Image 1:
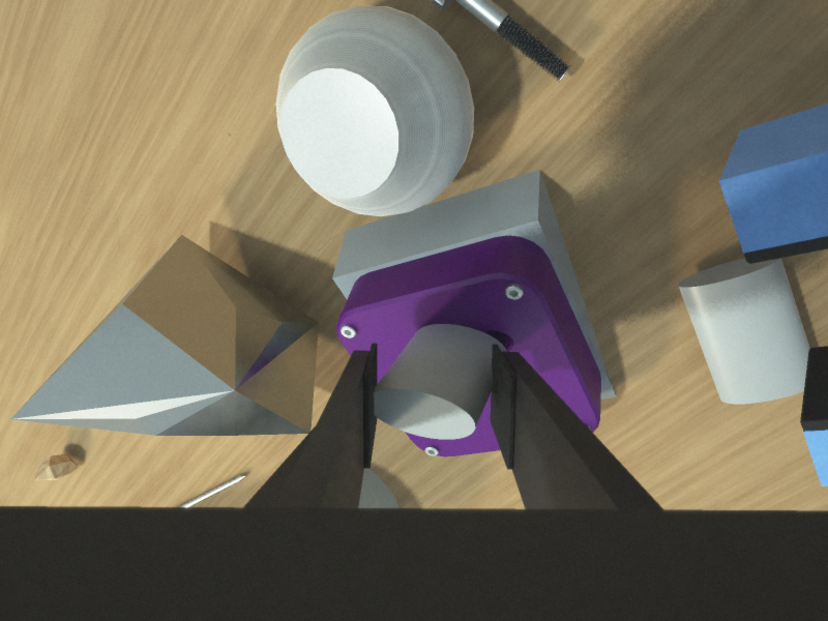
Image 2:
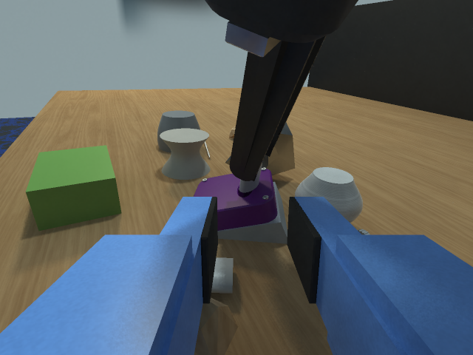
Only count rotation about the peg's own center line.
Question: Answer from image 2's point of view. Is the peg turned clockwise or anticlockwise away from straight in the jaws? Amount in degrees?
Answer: clockwise, 4°
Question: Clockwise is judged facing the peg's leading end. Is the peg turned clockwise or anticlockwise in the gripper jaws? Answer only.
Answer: anticlockwise
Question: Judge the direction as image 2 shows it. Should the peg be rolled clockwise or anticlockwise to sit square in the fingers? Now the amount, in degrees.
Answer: anticlockwise, 4°
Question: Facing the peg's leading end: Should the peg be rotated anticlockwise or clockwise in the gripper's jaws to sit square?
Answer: clockwise
